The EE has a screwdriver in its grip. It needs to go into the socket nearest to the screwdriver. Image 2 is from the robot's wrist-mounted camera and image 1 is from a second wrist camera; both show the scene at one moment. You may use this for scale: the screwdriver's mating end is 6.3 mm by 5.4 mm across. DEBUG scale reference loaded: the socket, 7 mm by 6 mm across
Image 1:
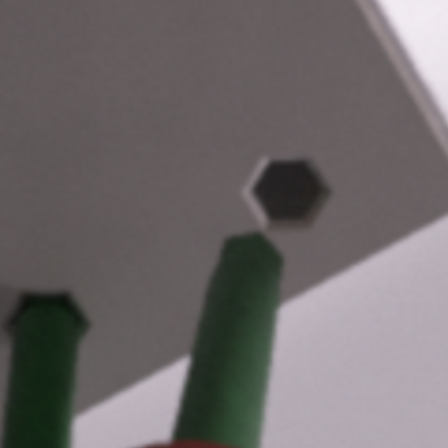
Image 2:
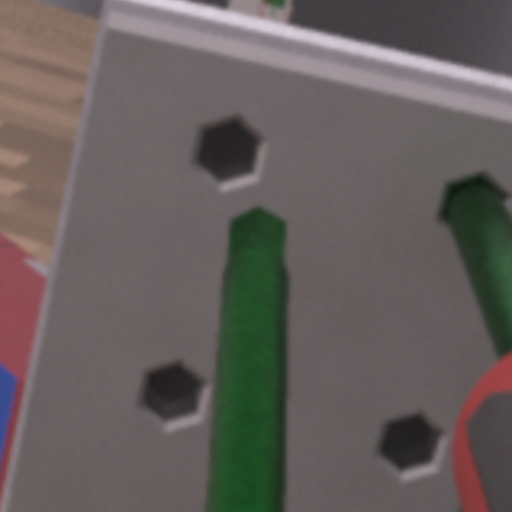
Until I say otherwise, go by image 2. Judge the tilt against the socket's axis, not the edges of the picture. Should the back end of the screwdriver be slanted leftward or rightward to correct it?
It should be slanted rightward.
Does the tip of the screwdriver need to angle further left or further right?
Further left
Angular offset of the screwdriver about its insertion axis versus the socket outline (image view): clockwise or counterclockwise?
counterclockwise
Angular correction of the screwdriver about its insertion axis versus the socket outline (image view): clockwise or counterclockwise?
clockwise
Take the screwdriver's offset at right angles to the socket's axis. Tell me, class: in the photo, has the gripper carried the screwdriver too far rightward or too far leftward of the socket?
It has carried it too far rightward.
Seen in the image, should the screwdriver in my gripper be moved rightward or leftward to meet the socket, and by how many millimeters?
Leftward, 2.6 mm
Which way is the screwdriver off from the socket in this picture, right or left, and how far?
Right, 2.6 mm
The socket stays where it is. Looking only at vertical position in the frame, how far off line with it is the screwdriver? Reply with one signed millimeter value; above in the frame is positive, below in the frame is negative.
-3.4 mm
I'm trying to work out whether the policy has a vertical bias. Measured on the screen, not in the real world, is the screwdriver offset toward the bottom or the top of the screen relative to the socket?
Bottom
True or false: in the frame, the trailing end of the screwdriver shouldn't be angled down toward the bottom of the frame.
True
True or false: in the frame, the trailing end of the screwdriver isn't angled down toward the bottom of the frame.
False
